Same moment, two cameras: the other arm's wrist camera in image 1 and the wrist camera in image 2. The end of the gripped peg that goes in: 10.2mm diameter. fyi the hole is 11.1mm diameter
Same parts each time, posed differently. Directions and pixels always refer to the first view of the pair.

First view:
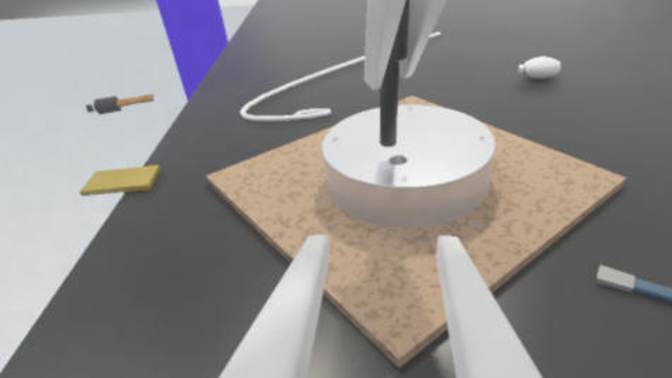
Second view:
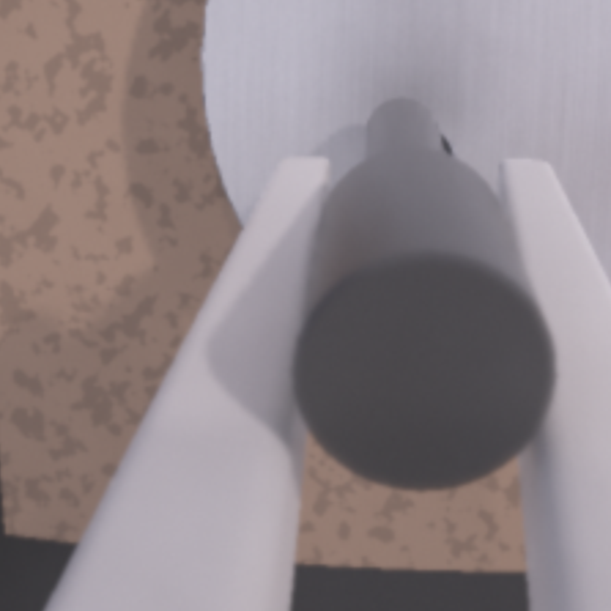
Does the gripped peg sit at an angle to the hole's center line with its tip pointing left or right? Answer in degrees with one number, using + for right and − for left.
-3

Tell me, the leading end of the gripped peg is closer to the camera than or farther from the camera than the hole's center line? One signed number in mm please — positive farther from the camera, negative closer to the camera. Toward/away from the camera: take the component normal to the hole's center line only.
3

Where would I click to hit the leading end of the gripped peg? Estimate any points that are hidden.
[388, 143]

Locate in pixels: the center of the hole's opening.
[397, 159]

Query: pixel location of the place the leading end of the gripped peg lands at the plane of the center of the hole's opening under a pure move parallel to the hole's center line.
[388, 157]

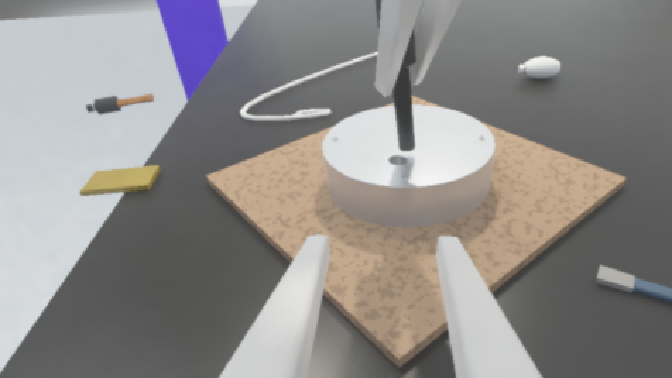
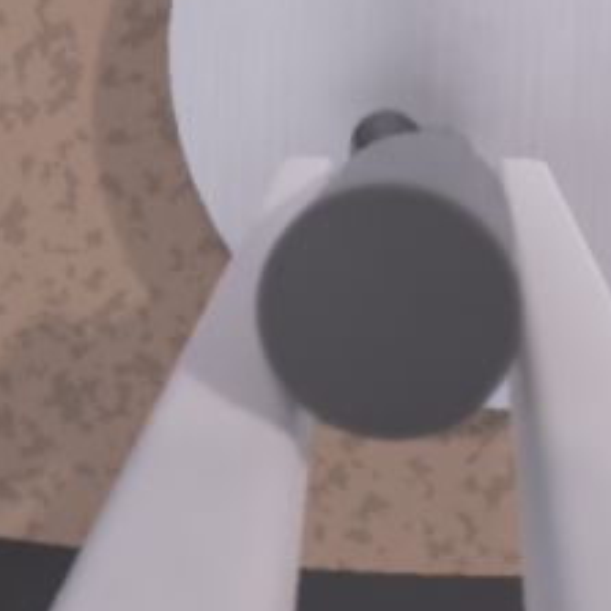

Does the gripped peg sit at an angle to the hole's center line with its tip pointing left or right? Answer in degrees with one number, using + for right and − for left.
4

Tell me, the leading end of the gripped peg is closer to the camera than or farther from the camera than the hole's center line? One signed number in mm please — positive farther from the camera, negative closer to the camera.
5

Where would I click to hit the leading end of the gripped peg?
[407, 148]

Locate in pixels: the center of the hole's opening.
[397, 159]

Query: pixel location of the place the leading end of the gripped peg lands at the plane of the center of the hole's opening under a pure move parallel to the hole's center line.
[407, 155]
